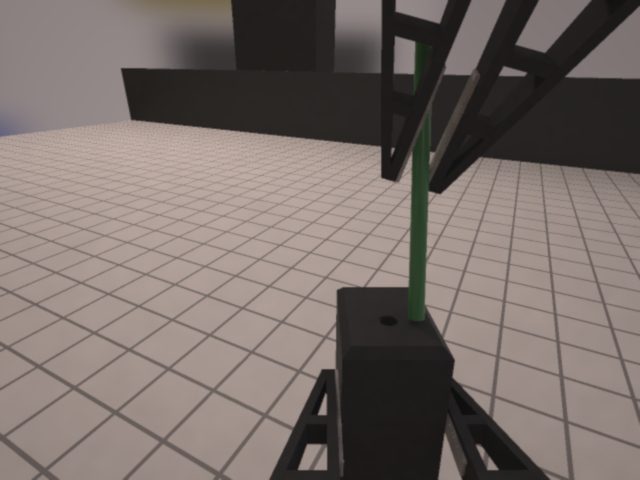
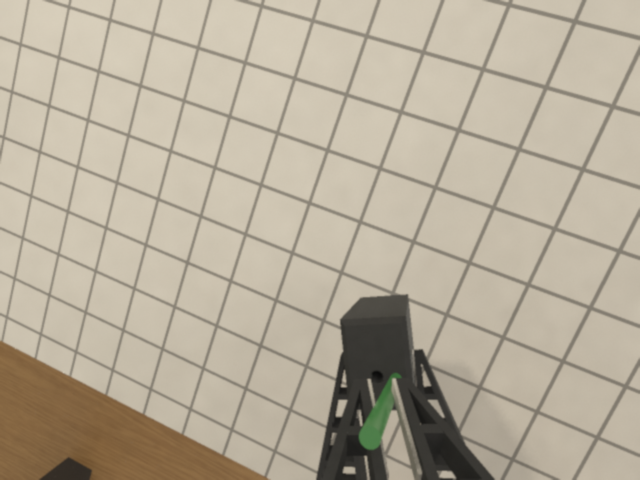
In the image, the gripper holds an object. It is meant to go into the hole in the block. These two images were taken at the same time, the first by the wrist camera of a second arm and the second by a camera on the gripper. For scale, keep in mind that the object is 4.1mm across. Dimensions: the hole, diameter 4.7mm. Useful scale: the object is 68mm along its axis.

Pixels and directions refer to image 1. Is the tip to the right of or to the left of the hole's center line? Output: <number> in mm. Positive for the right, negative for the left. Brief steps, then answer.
Tip at (416, 318), hole at (388, 320)
Gap along the axis ≈ 0.9 mm
Pushed straight in, it lands at (415, 321)
Its miss has a component of 27.6 px to the right
Scale that way ≈ 4.08 px/mm
Offset = 27.6 / 4.08 = 6.8 mm
So: +6.8
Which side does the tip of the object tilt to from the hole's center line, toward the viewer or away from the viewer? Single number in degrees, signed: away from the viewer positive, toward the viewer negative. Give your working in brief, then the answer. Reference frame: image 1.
If it were straight, the object would be seen about 60° from end-on
It's seen about 71° from end-on
Its rear end leans 71 - 60 = 11° away from the viewer, so its tip points toward the viewer
So: -11
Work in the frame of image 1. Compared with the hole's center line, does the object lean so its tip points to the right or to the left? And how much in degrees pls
right, 3°
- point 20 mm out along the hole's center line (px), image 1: (393, 245)
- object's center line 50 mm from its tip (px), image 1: (422, 110)
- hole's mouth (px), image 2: (377, 377)
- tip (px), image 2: (395, 379)
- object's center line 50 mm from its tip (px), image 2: (380, 413)
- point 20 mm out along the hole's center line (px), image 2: (371, 399)
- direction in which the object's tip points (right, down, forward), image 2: [0.26, 0.19, 0.95]
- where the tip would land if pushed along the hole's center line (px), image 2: (396, 378)
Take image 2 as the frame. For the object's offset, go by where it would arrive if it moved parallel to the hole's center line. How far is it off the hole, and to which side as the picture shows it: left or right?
6.7 mm to the right
